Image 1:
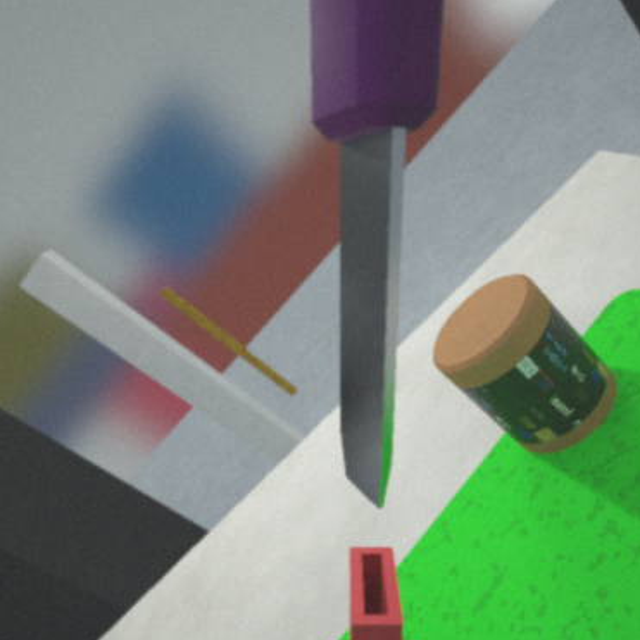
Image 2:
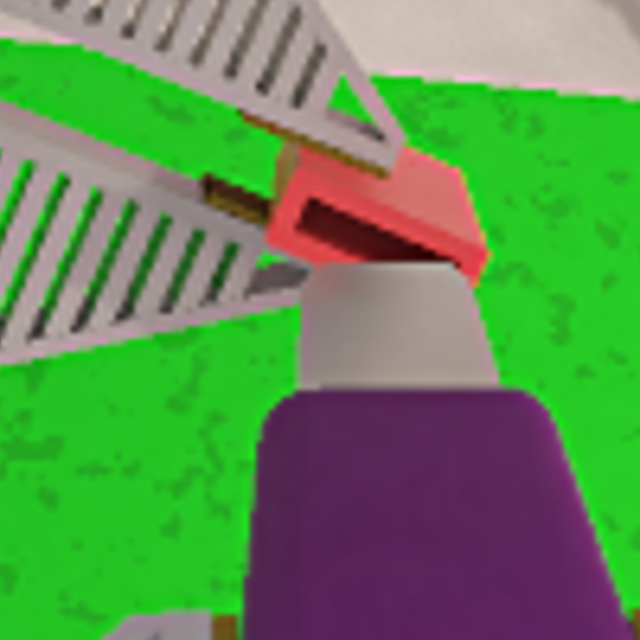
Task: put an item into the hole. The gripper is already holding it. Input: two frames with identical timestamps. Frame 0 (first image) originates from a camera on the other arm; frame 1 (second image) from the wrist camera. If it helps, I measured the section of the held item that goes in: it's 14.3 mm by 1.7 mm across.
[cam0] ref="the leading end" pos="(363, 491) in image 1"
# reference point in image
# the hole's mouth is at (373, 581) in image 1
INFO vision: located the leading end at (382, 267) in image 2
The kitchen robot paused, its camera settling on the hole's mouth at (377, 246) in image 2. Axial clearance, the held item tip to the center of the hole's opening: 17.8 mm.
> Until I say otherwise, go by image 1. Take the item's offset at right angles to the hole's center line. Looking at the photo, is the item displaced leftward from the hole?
Yes
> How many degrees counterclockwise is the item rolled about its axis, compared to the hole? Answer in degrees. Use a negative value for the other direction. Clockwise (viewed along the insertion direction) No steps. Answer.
25
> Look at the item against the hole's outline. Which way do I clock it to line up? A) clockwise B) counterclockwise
A
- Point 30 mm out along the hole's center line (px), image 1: (377, 416)
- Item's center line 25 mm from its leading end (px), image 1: (366, 332)
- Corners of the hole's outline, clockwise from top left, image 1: (361, 553), (381, 553), (388, 615), (364, 615)
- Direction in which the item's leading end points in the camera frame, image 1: [0.00, 0.93, 0.37]
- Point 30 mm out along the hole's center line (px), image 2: (386, 329)
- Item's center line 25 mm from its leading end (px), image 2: (392, 347)
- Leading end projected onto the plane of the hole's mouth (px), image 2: (377, 224)
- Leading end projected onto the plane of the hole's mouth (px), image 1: (362, 585)
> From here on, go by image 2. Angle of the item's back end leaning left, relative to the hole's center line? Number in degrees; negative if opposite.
0
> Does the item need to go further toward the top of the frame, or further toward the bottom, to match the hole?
Further toward the bottom
